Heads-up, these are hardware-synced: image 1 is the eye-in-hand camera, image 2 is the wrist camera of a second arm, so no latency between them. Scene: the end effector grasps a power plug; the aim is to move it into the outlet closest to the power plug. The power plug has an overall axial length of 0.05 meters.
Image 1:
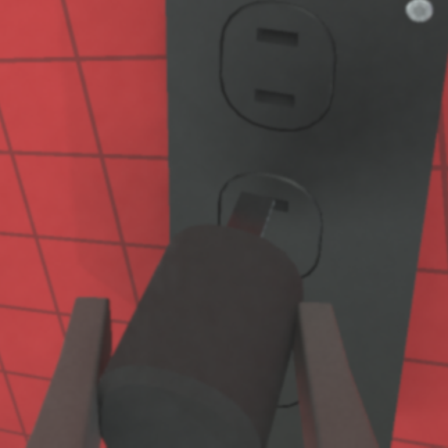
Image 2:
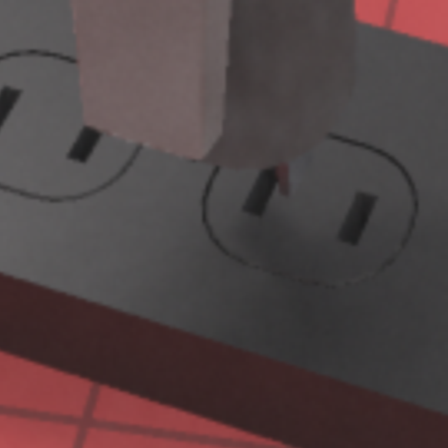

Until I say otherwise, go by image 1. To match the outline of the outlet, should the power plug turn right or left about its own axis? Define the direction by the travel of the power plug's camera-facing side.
left

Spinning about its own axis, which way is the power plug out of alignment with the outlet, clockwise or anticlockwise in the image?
It's out clockwise.

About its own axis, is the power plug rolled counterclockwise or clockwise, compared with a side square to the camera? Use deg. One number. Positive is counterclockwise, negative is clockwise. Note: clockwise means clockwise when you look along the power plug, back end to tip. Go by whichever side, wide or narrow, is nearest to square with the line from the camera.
11

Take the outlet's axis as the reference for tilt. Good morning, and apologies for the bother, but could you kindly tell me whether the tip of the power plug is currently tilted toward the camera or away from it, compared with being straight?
Toward

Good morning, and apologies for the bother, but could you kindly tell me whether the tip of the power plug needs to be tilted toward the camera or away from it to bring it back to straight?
Away

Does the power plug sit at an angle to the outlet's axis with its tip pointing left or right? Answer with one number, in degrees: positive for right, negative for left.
-1

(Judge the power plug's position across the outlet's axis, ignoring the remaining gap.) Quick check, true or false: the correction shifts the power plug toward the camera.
False
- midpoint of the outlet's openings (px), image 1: (268, 228)
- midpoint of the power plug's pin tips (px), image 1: (255, 222)
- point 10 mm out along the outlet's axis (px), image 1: (255, 260)
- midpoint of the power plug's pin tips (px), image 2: (249, 160)
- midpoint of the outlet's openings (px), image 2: (309, 203)
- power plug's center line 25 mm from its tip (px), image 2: (233, 32)
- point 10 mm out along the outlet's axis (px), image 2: (303, 159)
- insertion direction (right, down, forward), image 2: [0.00, 0.53, 0.85]
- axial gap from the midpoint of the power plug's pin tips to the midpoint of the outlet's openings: 8 mm
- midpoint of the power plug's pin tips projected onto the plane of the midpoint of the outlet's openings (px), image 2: (255, 194)
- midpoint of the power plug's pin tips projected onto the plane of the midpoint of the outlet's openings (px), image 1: (265, 200)
